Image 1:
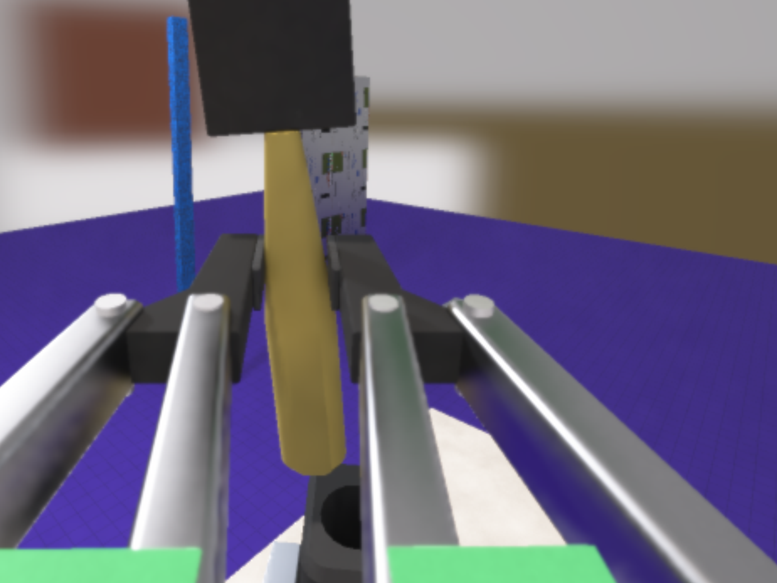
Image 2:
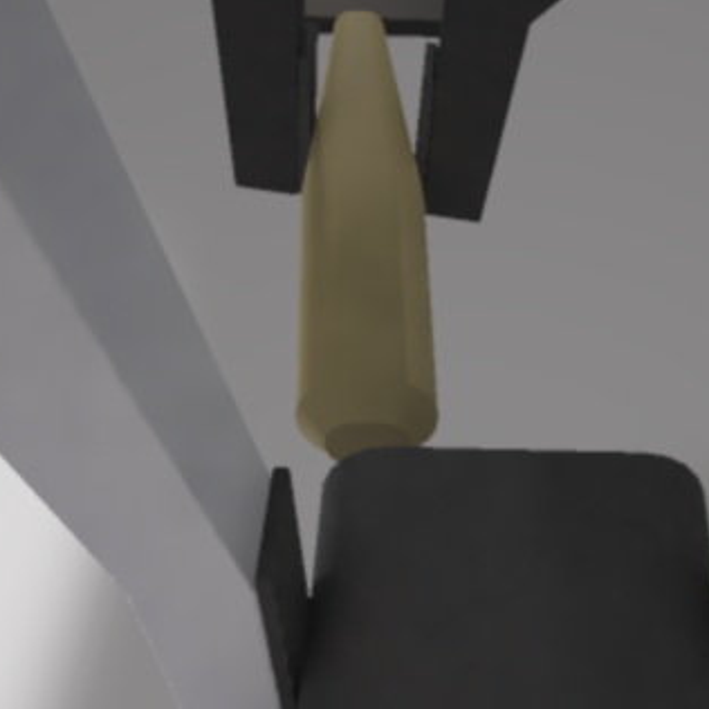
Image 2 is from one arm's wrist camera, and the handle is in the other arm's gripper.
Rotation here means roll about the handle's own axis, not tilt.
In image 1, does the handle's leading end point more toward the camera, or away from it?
Away
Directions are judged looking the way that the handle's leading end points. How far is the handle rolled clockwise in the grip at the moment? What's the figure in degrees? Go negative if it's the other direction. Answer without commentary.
+4
